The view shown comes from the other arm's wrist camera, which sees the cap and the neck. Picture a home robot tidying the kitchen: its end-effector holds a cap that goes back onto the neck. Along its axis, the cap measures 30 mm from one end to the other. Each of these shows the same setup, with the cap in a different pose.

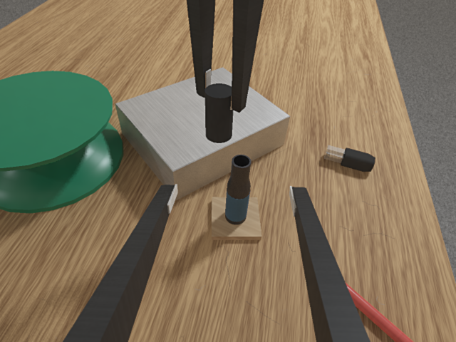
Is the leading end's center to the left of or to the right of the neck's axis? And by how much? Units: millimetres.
14.9 mm left
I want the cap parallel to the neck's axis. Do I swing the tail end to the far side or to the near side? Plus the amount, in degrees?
4° to the near side
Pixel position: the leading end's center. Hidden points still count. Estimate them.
(218, 135)

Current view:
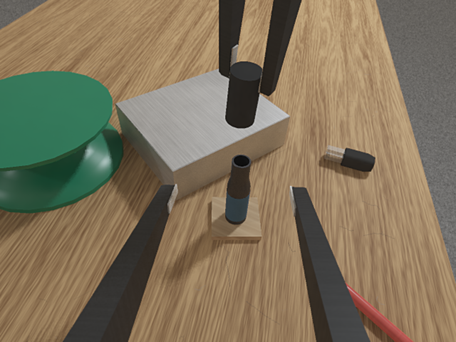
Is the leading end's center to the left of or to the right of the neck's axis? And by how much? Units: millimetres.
3.4 mm left
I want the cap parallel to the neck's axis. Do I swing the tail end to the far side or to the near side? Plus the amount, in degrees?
3° to the far side
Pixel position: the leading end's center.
(239, 118)

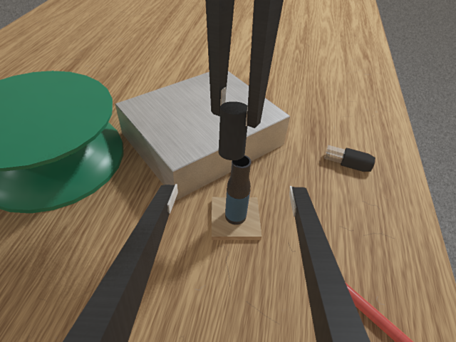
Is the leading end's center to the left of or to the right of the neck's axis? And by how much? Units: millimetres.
6.5 mm left
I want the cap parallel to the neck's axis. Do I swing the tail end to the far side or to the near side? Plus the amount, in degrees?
9° to the near side
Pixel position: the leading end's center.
(231, 153)
